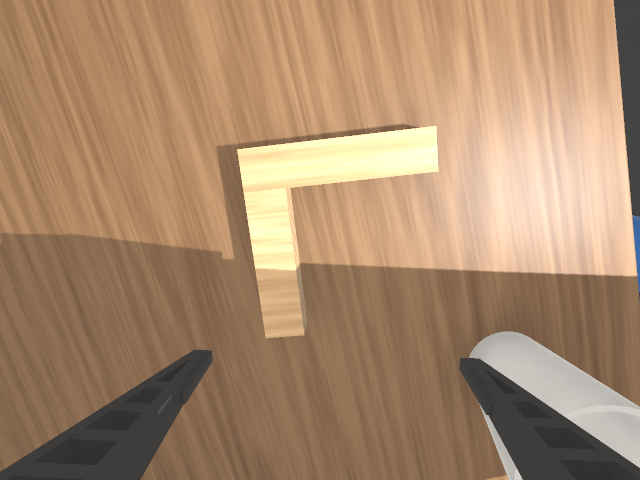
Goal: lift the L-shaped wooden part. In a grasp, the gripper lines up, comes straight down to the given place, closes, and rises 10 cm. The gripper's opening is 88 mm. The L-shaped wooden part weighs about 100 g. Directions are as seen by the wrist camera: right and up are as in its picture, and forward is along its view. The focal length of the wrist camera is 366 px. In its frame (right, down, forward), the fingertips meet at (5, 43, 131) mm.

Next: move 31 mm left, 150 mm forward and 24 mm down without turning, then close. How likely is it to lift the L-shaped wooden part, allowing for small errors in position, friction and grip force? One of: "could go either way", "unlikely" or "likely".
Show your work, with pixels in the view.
Open fingertips: (229, 326) and (343, 329)
Their height above the table: 14 mm
Way in: clear.
The fingers overlap it by 10 mm from their tips.
Width at the pads: 28 mm
Once gripped, the pads press on it head-on.
Weight: about 100 g
Center of mass: (309, 207), 94 mm horizontally from the middle of where it's gripped
The pads can hold that.
Answer: likely

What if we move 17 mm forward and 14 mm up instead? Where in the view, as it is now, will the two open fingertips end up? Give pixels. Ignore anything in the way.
(224, 307) and (443, 312)

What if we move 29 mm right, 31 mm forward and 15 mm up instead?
(297, 300) and (498, 305)

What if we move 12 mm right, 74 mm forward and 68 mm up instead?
(272, 193) and (429, 195)

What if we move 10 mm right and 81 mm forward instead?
(270, 311) and (422, 315)
